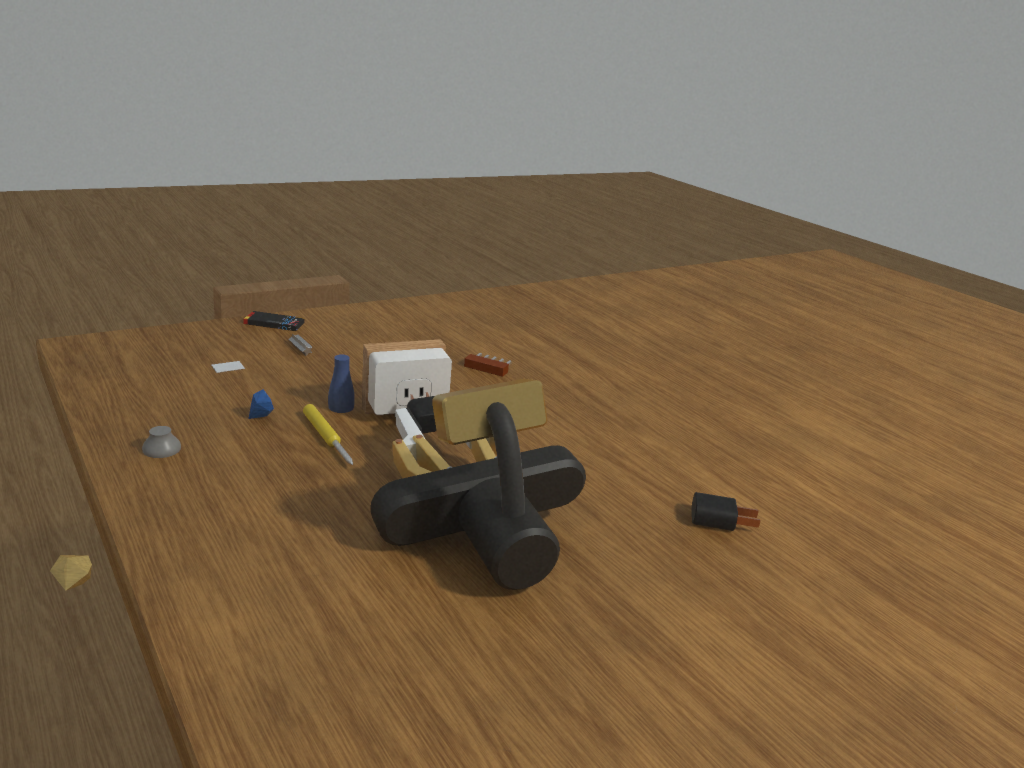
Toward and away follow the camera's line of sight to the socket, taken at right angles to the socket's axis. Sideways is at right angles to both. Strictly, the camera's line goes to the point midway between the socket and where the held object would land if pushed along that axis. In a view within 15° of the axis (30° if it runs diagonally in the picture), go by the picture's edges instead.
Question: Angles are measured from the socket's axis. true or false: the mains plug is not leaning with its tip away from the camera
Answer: false

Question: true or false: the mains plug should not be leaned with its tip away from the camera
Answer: true

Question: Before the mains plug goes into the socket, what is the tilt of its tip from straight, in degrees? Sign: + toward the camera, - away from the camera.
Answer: -2°

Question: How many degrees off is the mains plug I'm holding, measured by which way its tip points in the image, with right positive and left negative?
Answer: 4°

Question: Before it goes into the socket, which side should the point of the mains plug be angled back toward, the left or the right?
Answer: It should be angled back toward the left.

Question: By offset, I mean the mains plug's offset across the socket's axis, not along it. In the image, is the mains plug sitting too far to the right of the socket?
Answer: Yes

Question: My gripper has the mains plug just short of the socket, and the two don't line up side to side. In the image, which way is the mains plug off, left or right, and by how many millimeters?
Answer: Right, 1.5 mm
